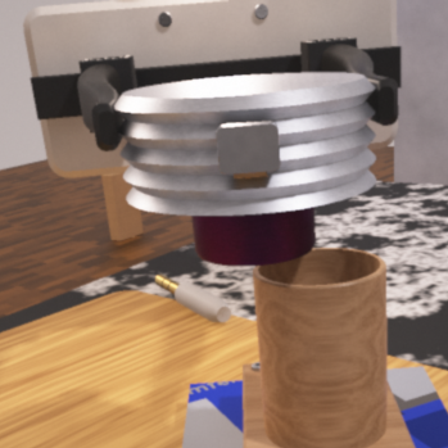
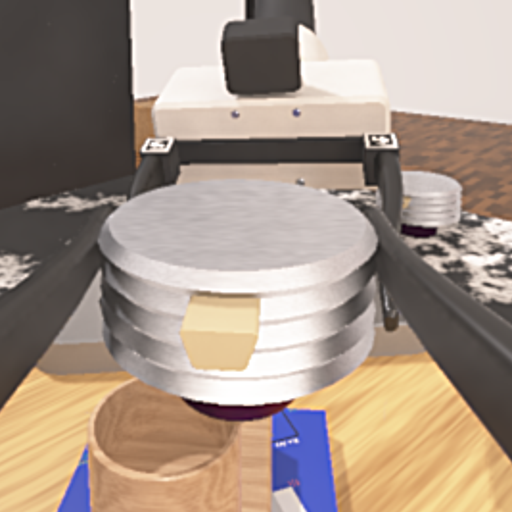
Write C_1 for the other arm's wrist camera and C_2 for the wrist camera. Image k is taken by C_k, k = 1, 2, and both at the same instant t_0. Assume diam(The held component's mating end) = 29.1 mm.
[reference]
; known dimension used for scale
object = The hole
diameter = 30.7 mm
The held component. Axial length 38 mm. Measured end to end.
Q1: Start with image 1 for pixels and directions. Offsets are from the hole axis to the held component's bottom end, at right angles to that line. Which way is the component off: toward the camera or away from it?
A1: Toward the camera, 5.9 mm.

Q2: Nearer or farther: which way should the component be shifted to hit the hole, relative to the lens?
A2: Farther

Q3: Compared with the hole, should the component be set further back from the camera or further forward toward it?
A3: Further back

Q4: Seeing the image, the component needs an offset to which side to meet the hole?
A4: The right
